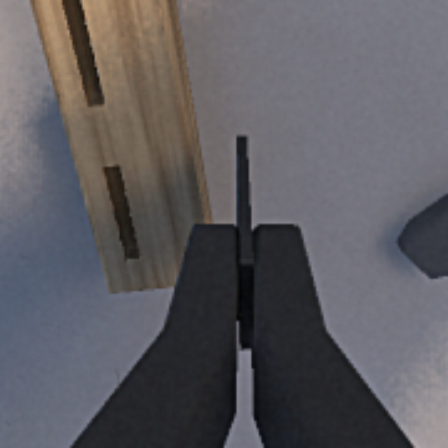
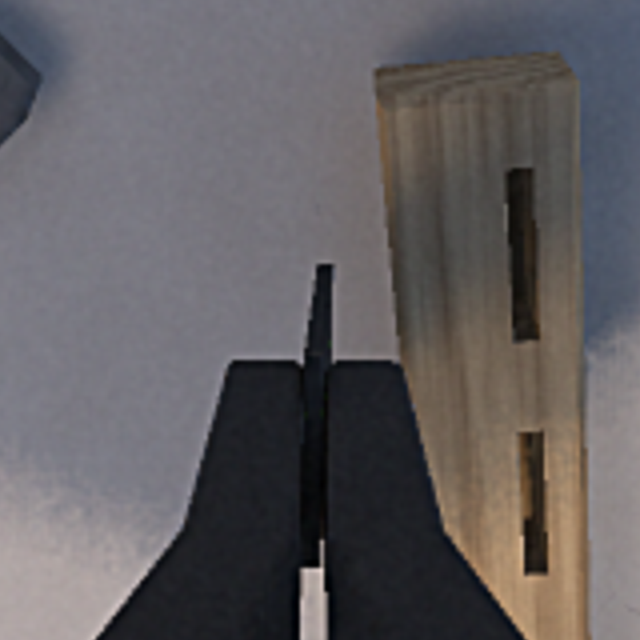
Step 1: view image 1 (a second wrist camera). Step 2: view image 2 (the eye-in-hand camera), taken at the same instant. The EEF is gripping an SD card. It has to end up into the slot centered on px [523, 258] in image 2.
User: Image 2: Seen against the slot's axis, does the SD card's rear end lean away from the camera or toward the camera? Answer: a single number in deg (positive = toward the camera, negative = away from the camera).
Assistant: 9
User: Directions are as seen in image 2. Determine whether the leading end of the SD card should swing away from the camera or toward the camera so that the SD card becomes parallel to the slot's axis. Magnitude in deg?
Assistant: toward, 9 deg
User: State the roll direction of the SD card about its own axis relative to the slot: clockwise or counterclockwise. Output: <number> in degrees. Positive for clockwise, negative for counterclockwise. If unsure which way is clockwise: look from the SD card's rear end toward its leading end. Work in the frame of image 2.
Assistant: 7
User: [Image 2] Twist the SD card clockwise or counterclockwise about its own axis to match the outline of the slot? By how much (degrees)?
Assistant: counterclockwise, 7 deg
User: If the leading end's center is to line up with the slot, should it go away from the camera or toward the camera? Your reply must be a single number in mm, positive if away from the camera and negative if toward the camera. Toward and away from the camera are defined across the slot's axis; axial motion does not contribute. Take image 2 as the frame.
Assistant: -8.2
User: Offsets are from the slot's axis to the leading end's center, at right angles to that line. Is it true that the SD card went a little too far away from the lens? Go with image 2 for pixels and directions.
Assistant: Yes
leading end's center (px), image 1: x=241, y=179
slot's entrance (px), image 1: x=122, y=215
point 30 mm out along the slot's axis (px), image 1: x=99, y=316
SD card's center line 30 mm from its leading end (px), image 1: x=245, y=300
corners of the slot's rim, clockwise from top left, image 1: x=103, y=168, x=119, y=166, x=140, y=258, x=125, y=260
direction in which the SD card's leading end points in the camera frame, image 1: [-0.04, -0.60, 0.80]
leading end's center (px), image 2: x=323, y=350
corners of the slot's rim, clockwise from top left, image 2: x=505, y=170, x=533, y=167, x=539, y=340, x=513, y=342
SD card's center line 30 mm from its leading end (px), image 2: x=313, y=455
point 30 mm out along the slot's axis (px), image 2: x=564, y=381
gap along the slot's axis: 4.4 mm
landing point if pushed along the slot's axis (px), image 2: x=324, y=333
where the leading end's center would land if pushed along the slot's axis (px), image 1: x=240, y=167
